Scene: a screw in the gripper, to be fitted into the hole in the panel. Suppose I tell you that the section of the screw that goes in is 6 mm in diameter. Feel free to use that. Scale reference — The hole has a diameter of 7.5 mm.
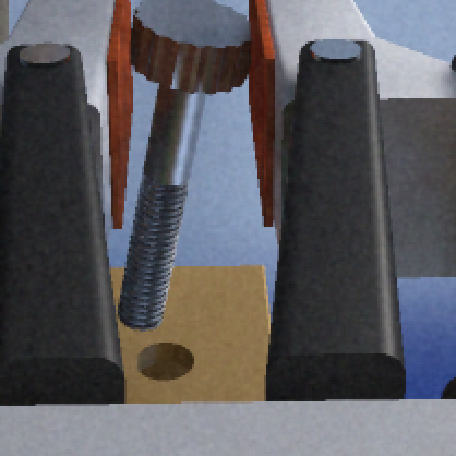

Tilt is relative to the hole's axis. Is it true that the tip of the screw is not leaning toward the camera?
Yes

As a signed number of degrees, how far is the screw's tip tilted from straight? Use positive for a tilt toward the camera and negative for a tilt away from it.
-2°

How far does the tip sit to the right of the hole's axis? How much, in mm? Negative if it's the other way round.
-3

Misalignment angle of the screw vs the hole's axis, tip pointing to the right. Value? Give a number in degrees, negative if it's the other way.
-11

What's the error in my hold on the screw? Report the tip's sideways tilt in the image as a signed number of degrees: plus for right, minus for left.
-11°

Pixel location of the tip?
(139, 317)

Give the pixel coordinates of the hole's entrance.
(164, 361)

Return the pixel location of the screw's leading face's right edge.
(162, 320)

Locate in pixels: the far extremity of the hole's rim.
(164, 342)

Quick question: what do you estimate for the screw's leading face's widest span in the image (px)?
46 px

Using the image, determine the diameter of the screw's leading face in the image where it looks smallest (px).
29 px

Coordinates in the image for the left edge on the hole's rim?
(135, 362)

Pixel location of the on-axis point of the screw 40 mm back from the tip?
(194, 28)

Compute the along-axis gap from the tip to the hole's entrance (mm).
7 mm

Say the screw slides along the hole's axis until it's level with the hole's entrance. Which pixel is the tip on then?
(140, 361)
